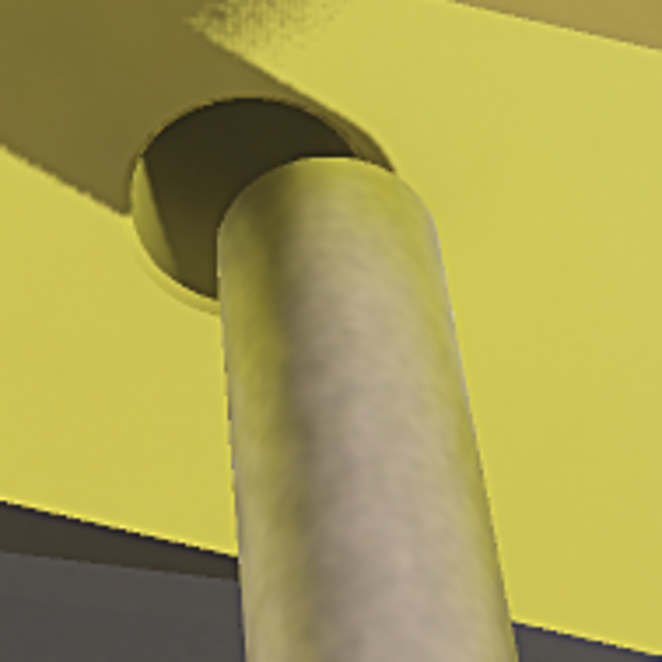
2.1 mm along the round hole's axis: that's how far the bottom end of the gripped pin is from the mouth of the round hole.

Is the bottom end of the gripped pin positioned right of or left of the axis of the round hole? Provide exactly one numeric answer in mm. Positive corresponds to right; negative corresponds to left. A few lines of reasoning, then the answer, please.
Tip at (327, 251), round hole at (249, 208)
Gap along the axis ≈ 2.1 mm
Pushed straight in, it lands at (325, 221)
Its miss has a component of 74.5 px right
Scale that way ≈ 25.33 px/mm
Offset = 74.5 / 25.33 = 2.9 mm
So: 2.9
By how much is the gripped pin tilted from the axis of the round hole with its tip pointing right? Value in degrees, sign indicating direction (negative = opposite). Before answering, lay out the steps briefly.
Tip at (327, 251)
20 mm back along its center line: (377, 629)
If it were straight, that would be at (359, 609)
The difference has a component of 16.2 px right
At about 30.94 px/mm, that's 16.2 / 30.94 = 0.5 mm
Its back end leans asin(0.5 / 20) = 1° that way, so its tip points left
So: -1
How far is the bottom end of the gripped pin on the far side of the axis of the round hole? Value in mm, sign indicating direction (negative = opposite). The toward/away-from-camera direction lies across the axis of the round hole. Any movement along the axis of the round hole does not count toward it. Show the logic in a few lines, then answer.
Tip at (327, 251), round hole at (249, 208)
Gap along the axis ≈ 2.1 mm
Pushed straight in, it lands at (325, 221)
Its miss has a component of 15.1 px away from the camera
Scale that way ≈ 21.92 px/mm
Offset = 15.1 / 21.92 = 0.7 mm
So: 0.7
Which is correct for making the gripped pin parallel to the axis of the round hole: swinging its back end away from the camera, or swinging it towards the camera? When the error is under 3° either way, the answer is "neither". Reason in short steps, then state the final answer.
If it were straight, the gripped pin would be seen about 34° from end-on
It's seen about 36° from end-on
Its back end leans 36 - 34 = 2° away from the camera, so its tip points towards the camera
So: neither
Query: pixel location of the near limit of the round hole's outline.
(241, 104)
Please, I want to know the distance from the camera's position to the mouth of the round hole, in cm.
12.2 cm
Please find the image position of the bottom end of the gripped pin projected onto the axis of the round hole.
(251, 239)
